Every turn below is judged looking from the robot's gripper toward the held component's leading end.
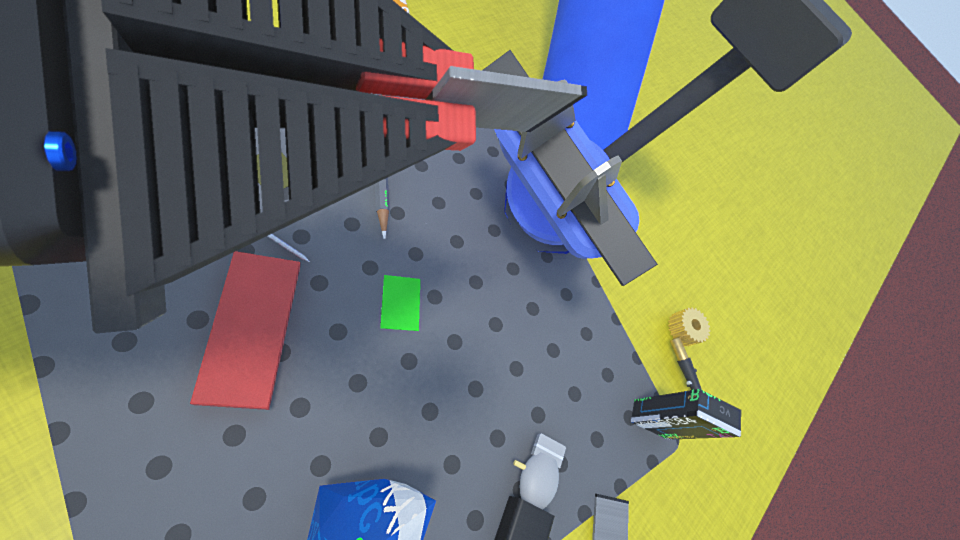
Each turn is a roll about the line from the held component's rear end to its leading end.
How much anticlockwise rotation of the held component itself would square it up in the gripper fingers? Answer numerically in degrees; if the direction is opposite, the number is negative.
-5.1
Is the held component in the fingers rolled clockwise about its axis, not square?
No
